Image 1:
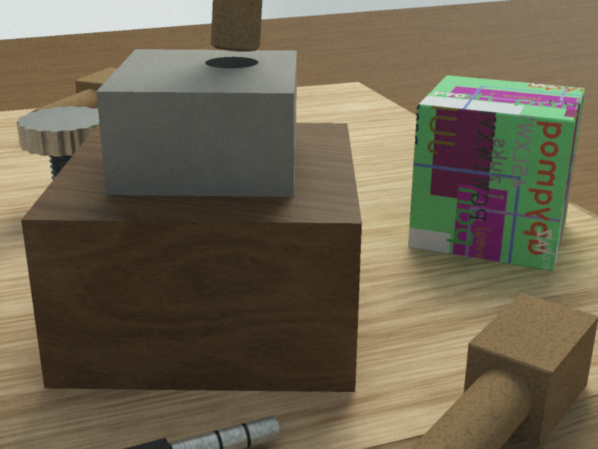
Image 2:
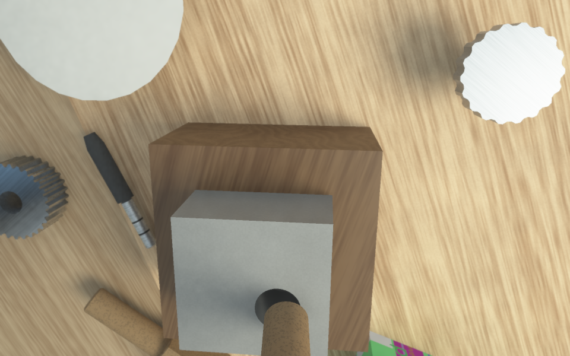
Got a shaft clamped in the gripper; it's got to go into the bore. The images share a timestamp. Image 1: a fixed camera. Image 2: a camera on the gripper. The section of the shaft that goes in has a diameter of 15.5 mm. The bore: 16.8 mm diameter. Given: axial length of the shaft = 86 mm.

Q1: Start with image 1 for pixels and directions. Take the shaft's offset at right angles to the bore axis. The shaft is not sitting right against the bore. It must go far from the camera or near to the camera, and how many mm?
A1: Near to the camera, by 3.3 mm.

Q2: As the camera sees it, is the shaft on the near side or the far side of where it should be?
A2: the far side

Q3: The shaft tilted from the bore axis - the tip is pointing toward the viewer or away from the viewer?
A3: toward

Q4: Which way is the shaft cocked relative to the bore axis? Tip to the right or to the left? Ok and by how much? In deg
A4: left, 4.3 deg
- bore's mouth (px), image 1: (231, 62)
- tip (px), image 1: (235, 48)
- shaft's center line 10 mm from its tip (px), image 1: (236, 16)
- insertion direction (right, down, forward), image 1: [-0.01, 0.92, 0.40]
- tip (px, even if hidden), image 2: (286, 318)
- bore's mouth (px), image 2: (277, 309)
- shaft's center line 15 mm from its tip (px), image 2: (285, 348)
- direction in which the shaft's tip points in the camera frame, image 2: [0.01, -0.35, 0.94]
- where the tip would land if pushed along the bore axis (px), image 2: (287, 312)
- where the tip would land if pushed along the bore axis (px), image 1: (235, 60)

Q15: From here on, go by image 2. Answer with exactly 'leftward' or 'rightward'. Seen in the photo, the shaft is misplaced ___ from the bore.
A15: rightward

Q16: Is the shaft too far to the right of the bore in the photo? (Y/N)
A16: Y

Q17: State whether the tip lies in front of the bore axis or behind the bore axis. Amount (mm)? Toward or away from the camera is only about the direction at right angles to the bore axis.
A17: behind, 0.4 mm
